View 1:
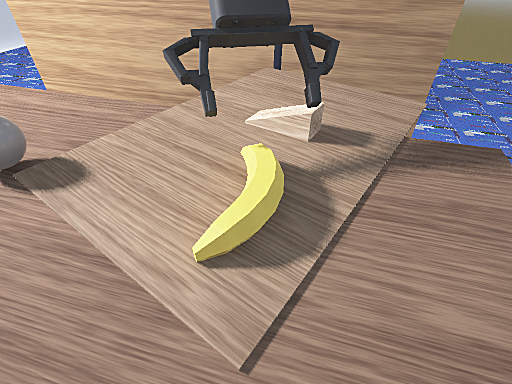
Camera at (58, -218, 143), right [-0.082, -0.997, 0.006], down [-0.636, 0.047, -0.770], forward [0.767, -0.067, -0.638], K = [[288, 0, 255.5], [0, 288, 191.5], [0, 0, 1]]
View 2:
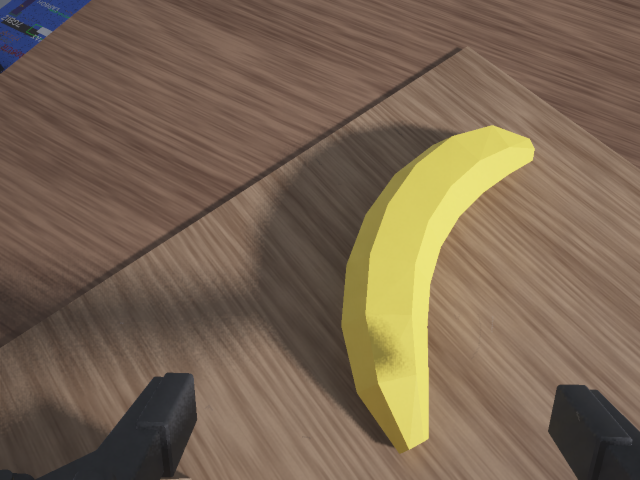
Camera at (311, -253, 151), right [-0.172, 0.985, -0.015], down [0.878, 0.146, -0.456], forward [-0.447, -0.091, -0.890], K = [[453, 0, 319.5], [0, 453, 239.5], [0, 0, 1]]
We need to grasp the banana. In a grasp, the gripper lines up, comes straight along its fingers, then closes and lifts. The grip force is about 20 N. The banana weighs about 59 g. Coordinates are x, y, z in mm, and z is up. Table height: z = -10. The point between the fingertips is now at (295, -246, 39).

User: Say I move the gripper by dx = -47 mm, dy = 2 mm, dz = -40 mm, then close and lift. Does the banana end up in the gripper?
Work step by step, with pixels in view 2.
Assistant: Open fingertips: (268, 280) and (500, 286)
Their height above the table: 8 mm
Way in: clear.
The fingers overlap it by 27 mm from their tips.
Width at the pads: 31 mm
Once gripped, the pads press on it about 10° from head-on.
Weight: about 59 g
Center of mass: (421, 239)
The pads can hold that.
Answer: Yes.
